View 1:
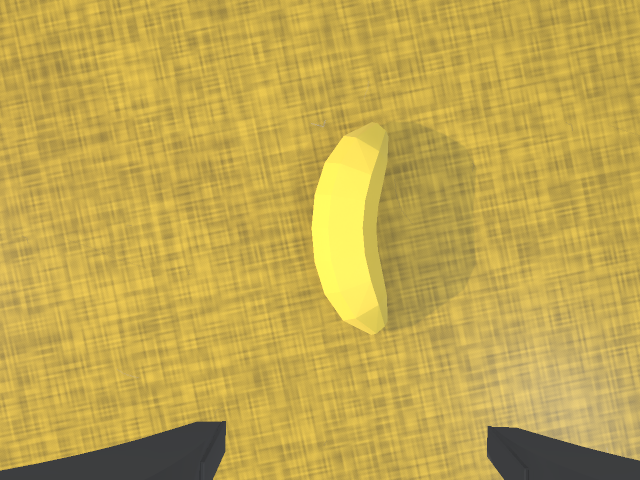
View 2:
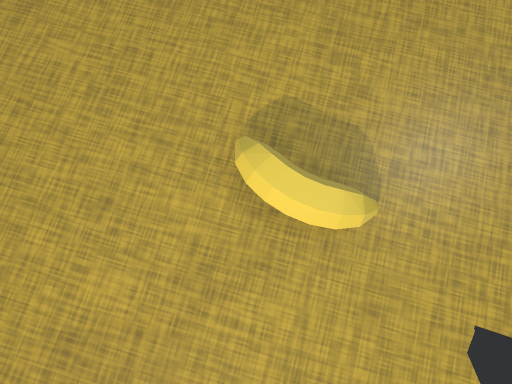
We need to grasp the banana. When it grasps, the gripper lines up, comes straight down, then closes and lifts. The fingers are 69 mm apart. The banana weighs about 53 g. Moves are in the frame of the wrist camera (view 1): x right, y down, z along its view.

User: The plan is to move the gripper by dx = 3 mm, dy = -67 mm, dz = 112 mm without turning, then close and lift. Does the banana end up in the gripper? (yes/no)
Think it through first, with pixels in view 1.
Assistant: Open fingertips: [277, 211] and [410, 213]
Their height above the table: 8 mm
Way in: clear.
The fingers overlap it by 20 mm from their tips.
Width at the pads: 32 mm
Once gripped, the pads press on it head-on.
Weight: about 53 g
Center of mass: [352, 228], 9 mm horizontally from the middle of where it's gripped
The pads can hold that.
Answer: yes

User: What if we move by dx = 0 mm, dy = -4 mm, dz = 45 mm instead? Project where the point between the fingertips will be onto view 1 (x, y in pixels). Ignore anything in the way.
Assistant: [345, 373]

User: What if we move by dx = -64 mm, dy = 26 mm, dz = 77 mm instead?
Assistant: [194, 419]

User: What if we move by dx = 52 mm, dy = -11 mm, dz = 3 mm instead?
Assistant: [545, 393]

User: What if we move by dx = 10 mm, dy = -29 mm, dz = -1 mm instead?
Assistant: [394, 329]

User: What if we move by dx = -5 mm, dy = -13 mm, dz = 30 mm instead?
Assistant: [335, 359]

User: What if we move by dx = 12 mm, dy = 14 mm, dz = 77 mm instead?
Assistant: [368, 392]

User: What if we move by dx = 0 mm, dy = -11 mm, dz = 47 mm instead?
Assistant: [345, 352]

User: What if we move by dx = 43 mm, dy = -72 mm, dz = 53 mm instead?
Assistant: [456, 189]
